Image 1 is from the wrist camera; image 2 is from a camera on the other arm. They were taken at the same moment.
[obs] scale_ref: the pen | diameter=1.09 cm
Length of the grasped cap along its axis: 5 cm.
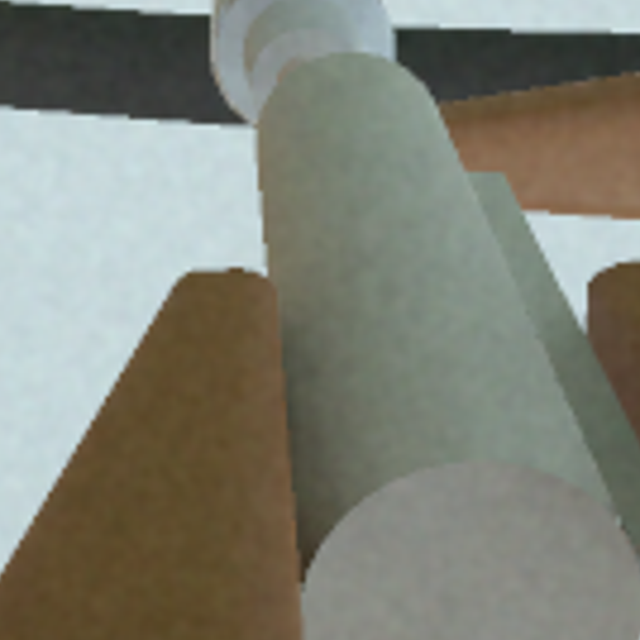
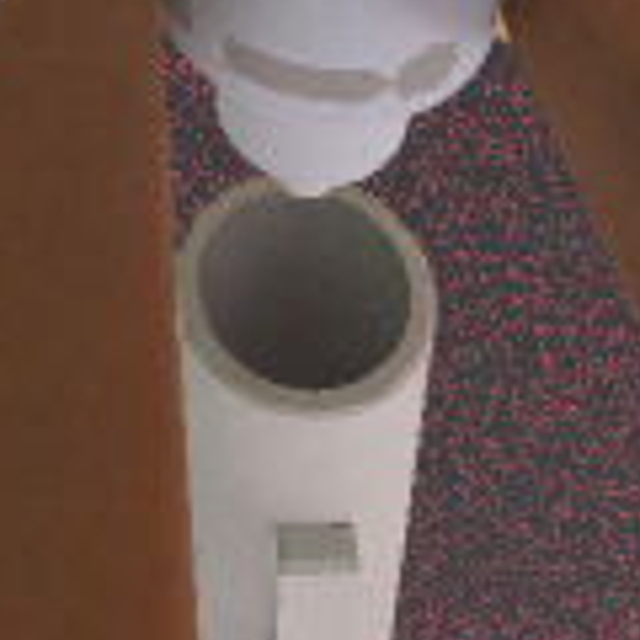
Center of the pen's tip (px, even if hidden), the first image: (313, 107)
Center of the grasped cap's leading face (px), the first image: (348, 139)
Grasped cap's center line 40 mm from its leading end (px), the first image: (434, 468)
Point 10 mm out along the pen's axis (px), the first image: (321, 155)
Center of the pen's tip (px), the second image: (303, 170)
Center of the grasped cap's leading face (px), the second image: (303, 283)
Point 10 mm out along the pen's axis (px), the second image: (292, 283)
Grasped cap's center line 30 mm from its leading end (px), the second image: (283, 572)
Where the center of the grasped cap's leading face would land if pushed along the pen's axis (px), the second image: (311, 209)
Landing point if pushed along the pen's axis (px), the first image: (341, 109)
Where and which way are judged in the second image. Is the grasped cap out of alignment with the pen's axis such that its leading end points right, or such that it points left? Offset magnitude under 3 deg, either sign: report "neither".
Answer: neither
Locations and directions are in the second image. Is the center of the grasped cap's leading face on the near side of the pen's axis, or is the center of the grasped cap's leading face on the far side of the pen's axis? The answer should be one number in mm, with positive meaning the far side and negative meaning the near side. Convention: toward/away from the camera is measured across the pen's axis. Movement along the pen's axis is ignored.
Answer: -2.2
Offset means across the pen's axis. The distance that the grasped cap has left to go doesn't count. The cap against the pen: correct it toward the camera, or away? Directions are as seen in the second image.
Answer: away
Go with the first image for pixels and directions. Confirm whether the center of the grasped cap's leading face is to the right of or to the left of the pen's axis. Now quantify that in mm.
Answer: Right, 2.2 mm
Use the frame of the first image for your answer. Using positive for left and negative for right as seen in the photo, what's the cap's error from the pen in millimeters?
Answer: -2.2 mm
